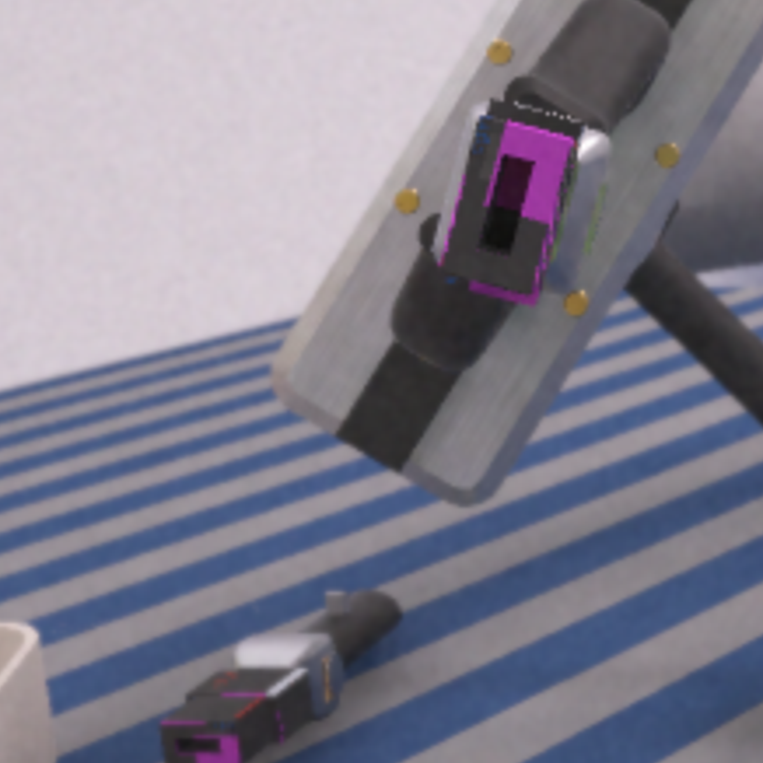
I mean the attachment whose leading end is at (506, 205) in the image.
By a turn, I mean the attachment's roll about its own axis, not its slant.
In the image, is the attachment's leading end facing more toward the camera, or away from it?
toward
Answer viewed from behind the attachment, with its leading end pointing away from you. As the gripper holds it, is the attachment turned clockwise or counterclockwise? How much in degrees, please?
17° clockwise
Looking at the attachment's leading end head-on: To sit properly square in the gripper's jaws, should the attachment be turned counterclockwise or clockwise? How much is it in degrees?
17° clockwise
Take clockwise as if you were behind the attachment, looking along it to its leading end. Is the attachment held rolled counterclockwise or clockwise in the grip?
clockwise
